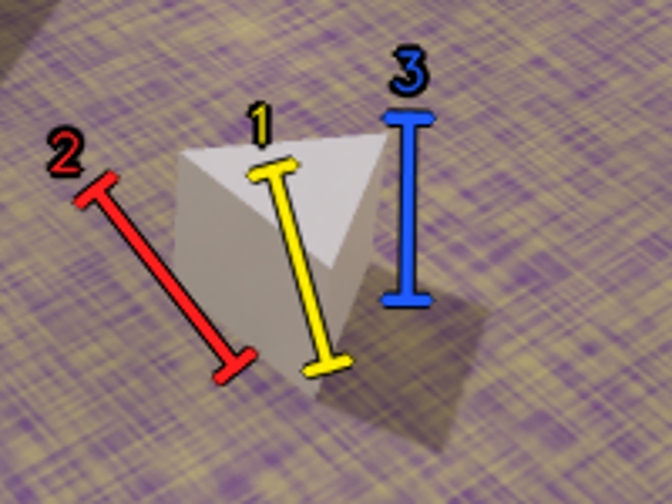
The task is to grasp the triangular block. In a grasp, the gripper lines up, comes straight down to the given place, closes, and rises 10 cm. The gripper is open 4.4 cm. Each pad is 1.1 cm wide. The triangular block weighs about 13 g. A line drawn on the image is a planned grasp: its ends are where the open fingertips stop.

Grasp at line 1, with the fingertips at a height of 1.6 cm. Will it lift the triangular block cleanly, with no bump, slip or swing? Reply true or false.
true
